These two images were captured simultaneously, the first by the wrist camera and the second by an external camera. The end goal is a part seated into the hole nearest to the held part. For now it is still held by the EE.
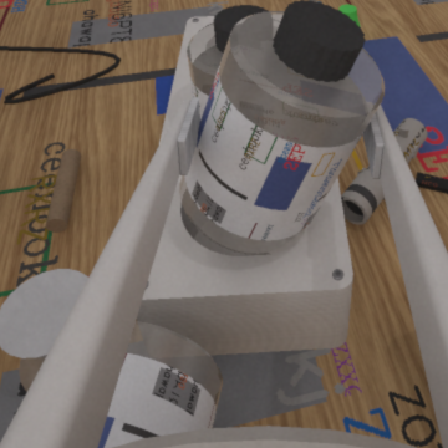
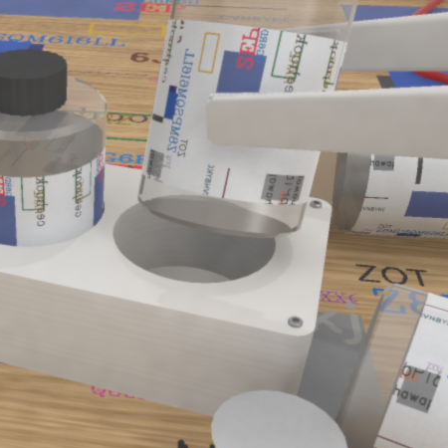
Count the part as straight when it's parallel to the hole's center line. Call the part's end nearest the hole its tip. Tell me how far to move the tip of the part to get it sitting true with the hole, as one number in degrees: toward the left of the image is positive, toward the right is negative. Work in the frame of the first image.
-20°
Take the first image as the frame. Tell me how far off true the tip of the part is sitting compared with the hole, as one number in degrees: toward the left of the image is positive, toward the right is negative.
20°
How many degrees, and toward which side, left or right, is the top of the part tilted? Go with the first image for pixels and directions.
20 degrees, right
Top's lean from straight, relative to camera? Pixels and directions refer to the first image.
3° toward the camera.
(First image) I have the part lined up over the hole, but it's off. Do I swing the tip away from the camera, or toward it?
Toward the camera.
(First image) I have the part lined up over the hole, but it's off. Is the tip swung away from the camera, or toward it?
Away from the camera.
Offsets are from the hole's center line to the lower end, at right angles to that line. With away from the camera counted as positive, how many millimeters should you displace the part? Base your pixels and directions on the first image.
6.7 mm
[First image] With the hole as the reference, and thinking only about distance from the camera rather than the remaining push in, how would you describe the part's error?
Closer to the camera than the target
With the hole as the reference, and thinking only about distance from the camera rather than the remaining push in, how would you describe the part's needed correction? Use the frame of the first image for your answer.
Further from the camera
